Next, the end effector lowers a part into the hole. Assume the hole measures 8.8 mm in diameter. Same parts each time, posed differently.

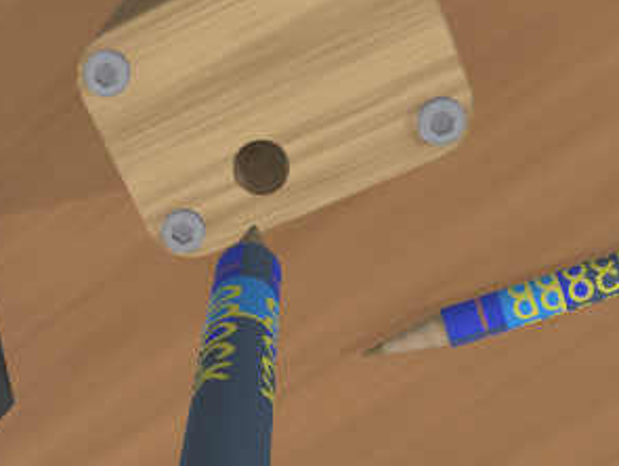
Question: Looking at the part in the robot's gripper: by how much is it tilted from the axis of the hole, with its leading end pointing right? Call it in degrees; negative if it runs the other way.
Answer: 0

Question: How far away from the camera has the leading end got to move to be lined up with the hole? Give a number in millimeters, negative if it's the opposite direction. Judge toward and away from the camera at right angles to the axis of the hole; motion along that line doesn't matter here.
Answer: 0.0

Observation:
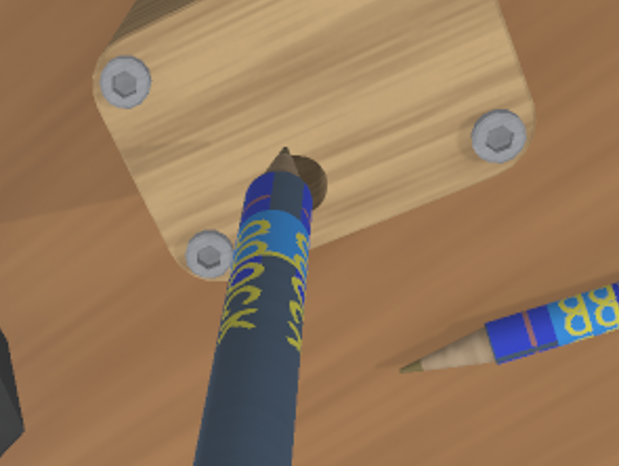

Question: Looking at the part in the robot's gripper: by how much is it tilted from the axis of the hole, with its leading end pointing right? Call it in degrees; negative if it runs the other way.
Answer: 1

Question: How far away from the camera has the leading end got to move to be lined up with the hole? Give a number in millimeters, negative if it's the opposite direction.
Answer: 8.1

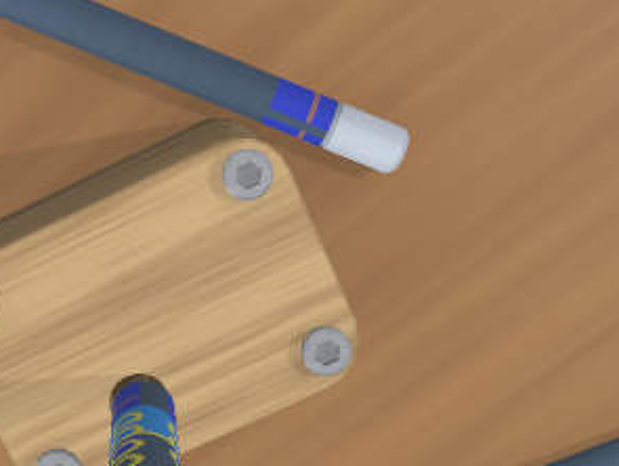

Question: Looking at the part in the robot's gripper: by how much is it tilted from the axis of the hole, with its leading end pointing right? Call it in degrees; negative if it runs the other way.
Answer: 0

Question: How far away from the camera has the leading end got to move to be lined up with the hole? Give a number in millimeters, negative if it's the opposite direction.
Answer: 4.3

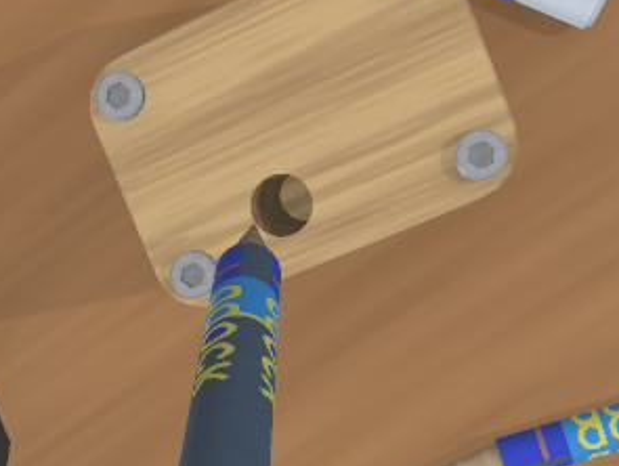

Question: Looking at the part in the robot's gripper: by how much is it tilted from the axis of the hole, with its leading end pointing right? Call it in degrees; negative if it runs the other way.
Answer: -5

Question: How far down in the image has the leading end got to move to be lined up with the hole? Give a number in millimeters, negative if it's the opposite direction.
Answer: -2.5

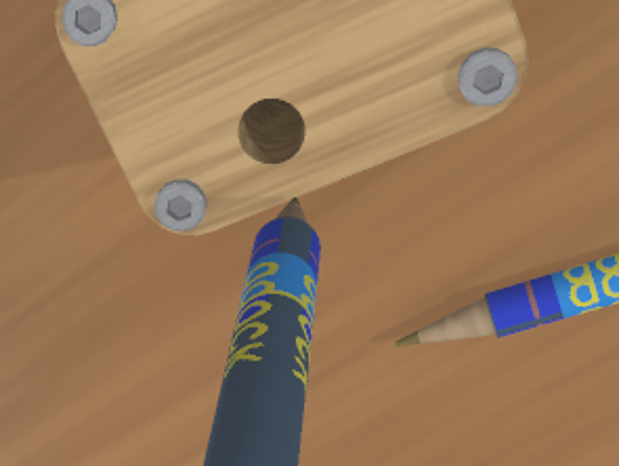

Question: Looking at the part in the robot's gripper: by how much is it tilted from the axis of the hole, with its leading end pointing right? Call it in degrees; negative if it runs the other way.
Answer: 0

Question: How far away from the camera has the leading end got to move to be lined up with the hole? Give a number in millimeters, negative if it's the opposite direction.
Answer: -8.0

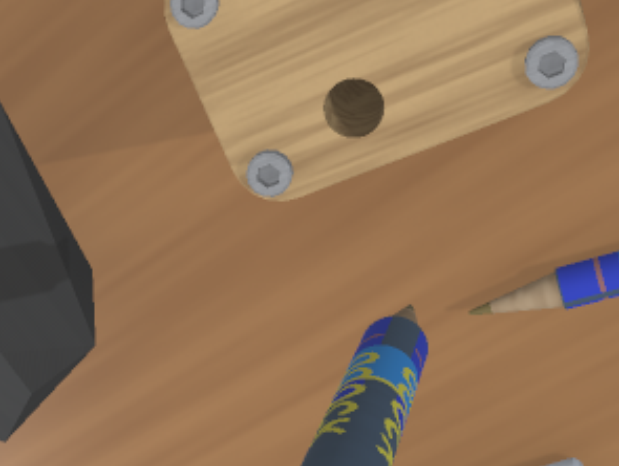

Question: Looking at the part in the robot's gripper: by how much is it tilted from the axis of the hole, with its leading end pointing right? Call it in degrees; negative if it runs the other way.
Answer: 5

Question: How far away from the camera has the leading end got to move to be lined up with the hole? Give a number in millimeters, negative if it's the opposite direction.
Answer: -17.4

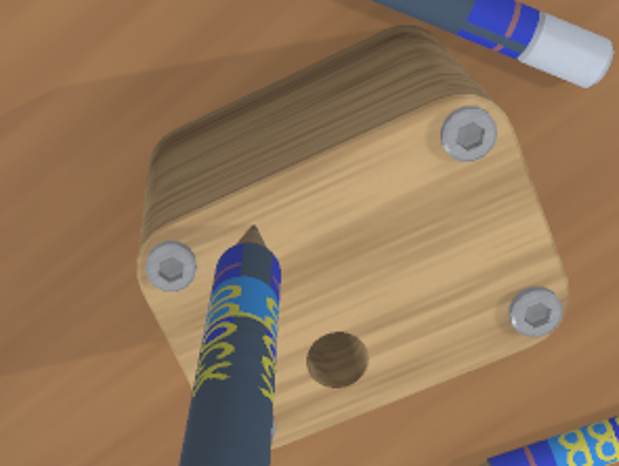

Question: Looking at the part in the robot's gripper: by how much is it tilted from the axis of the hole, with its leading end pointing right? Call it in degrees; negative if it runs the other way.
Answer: 5

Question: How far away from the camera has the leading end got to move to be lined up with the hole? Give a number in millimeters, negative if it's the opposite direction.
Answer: 22.1

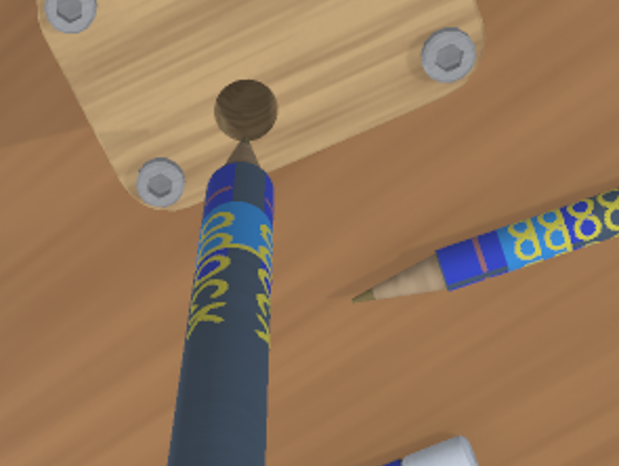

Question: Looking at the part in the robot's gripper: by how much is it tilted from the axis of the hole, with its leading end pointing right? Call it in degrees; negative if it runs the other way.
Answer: 1

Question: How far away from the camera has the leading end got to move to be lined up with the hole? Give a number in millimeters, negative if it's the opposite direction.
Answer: 0.1
